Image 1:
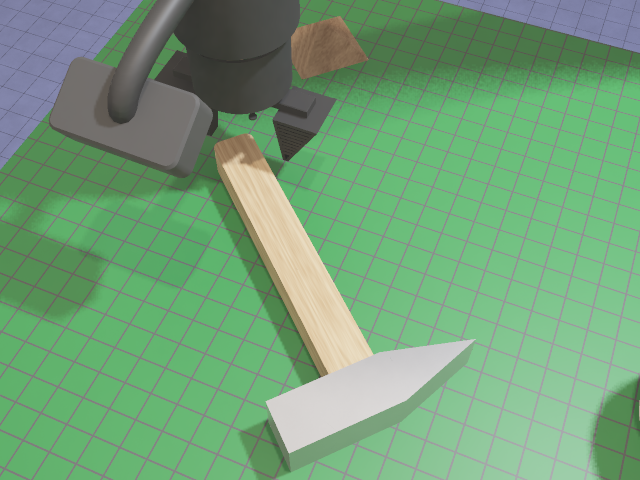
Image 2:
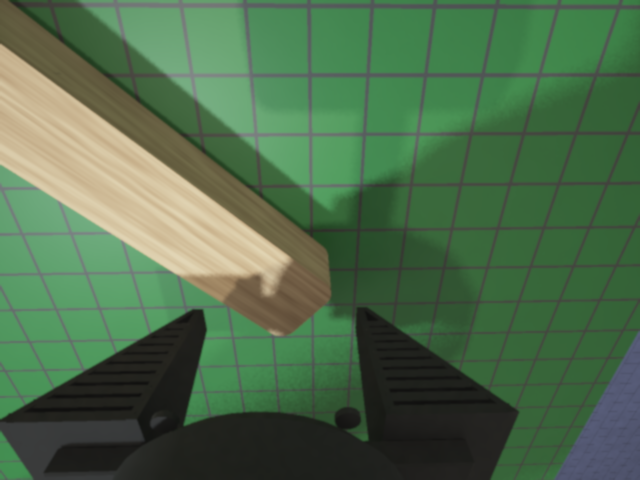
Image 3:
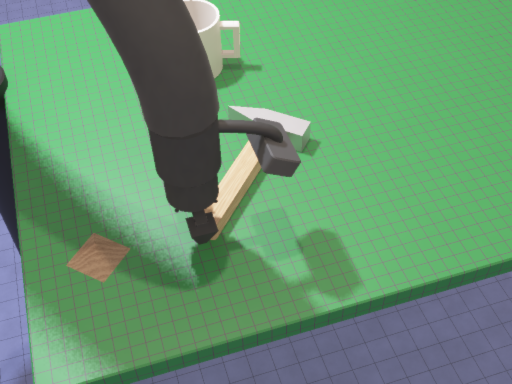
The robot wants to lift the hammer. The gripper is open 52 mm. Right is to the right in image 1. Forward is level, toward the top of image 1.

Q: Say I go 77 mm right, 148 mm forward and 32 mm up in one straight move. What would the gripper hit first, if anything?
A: Nothing
